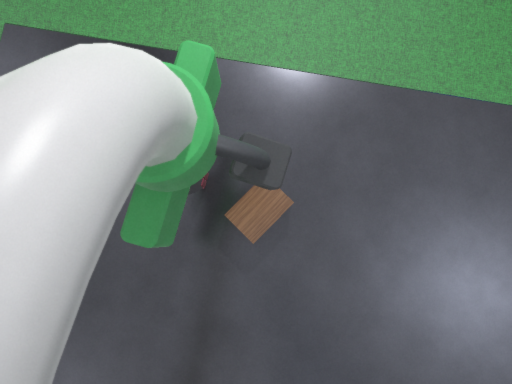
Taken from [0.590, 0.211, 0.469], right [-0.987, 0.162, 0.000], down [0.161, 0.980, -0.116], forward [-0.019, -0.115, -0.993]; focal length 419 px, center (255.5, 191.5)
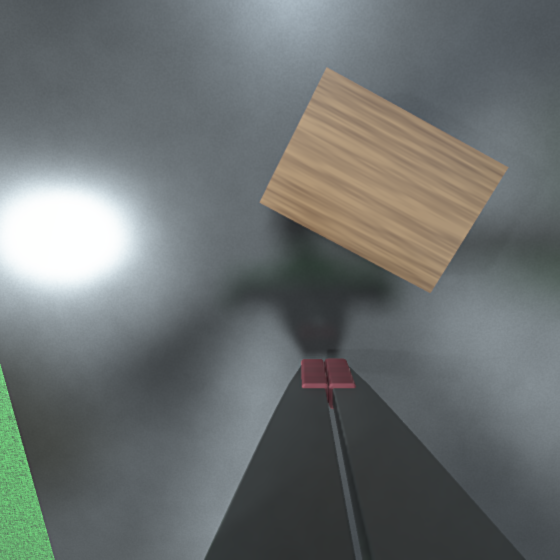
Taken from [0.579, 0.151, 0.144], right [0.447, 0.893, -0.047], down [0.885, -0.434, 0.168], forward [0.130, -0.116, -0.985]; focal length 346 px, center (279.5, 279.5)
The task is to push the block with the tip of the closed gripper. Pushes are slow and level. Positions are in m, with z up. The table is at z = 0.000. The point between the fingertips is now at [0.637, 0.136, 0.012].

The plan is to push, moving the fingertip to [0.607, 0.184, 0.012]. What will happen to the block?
It slides, and turns counterclockwise by about 20° (seen from above).

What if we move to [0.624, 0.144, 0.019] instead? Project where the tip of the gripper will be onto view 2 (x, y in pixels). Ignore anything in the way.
[330, 338]

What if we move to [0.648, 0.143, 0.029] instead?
[359, 406]

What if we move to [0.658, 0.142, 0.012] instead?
[360, 405]
